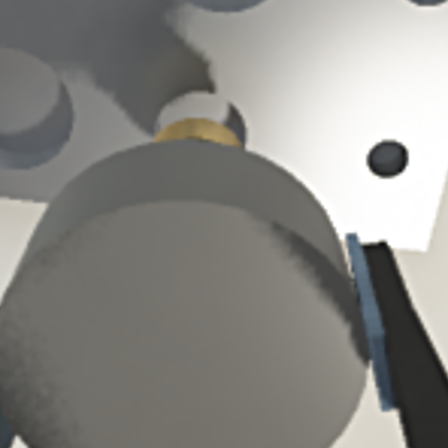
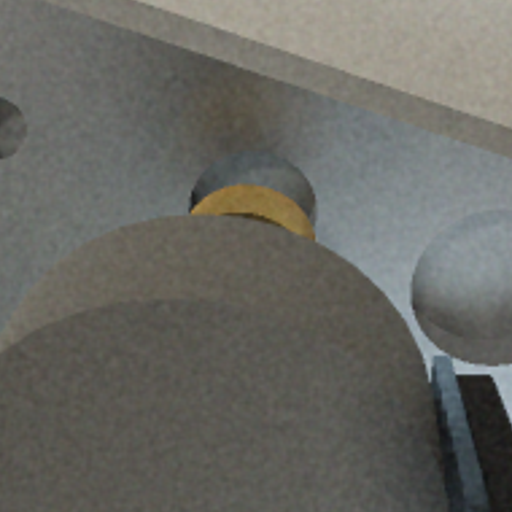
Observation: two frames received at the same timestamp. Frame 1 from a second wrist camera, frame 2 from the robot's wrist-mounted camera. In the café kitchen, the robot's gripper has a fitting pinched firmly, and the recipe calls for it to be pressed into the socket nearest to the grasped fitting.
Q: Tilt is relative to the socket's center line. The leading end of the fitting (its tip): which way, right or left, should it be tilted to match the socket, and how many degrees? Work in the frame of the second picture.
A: Left, 2.6°
